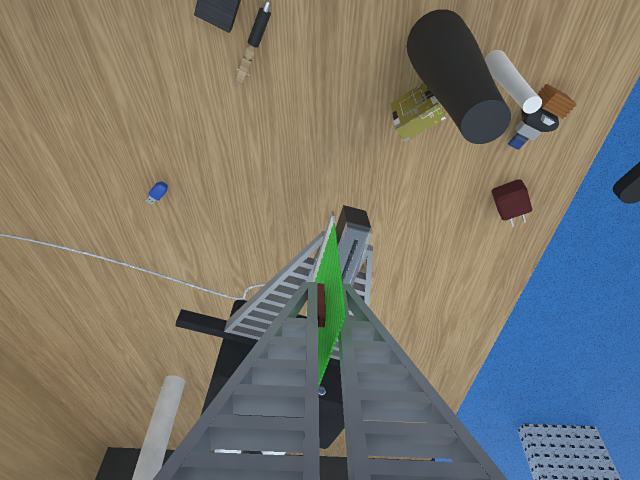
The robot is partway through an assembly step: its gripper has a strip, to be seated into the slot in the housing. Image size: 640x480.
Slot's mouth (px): x=346, y=267
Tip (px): x=323, y=241
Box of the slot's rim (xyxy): [335, 240, 358, 292]
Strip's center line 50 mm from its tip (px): x=328, y=334
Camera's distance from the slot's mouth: 15.8 cm
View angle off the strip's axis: 28 deg
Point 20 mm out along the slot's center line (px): x=350, y=296
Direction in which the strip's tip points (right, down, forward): [0.00, -0.45, 0.89]
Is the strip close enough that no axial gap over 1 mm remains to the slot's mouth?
No
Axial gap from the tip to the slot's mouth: 0.0099 m
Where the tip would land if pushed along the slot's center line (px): x=322, y=229
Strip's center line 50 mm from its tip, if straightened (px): x=327, y=334
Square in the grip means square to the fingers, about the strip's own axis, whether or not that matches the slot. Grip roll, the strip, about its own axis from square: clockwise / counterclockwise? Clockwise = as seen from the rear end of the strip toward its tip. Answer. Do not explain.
Clockwise
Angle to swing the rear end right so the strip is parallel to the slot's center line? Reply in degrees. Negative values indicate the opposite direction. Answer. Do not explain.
0
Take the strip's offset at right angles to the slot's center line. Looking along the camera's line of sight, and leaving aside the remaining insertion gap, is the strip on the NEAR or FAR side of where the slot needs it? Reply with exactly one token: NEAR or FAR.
NEAR
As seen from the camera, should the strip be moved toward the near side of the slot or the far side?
far
